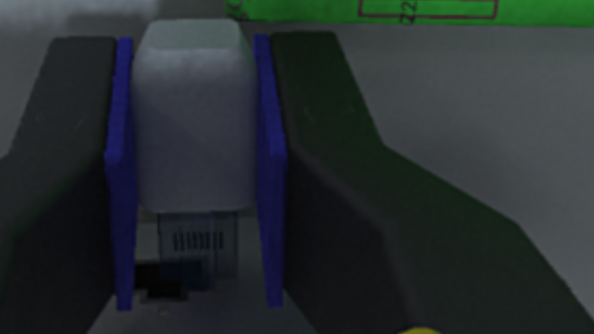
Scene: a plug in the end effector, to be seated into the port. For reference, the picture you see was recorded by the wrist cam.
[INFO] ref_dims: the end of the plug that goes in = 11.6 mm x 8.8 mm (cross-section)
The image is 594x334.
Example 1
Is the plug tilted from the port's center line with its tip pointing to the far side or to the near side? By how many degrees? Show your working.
If it were straight, the plug would be seen about 54° from end-on
It's seen about 49° from end-on
Its tail end leans 54 - 49 = 5° to the near side, so its tip points to the far side
=> 5° to the far side

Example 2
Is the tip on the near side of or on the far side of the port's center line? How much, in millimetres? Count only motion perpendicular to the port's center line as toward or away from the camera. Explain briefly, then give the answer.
Tip at x=198, y=266, port at x=164, y=275
Gap along the axis ≈ 1.6 mm
Pushed straight in, it lands at x=199, y=275
Its miss has a component of 2.5 px to the near side
Scale that way ≈ 3.94 px/mm
Offset = 2.5 / 3.94 = 0.6 mm
=> 0.6 mm to the near side

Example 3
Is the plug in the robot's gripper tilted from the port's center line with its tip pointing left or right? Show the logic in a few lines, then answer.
Tip at x=198, y=266
30 mm back along its center line: x=194, y=100
If it were straight, that would be at x=186, y=91
The difference has a component of 6.9 px right
At about 7.17 px/mm, that's 6.9 / 7.17 = 1.0 mm
Its tail end leans asin(1.0 / 30) = 2° that way, so its tip points left
=> left

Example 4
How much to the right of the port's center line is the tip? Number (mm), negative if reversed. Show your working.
Tip at x=198, y=266, port at x=164, y=275
Gap along the axis ≈ 1.6 mm
Pushed straight in, it lands at x=199, y=275
Its miss has a component of 35.2 px right
Scale that way ≈ 6.5 px/mm
Offset = 35.2 / 6.5 = 5.4 mm
=> +5.4

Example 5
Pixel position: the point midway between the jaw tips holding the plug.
x=194, y=104

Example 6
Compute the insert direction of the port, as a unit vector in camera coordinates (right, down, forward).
[0.06, 0.91, 0.41]

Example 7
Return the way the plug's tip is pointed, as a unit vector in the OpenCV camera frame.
[0.02, 0.87, 0.49]
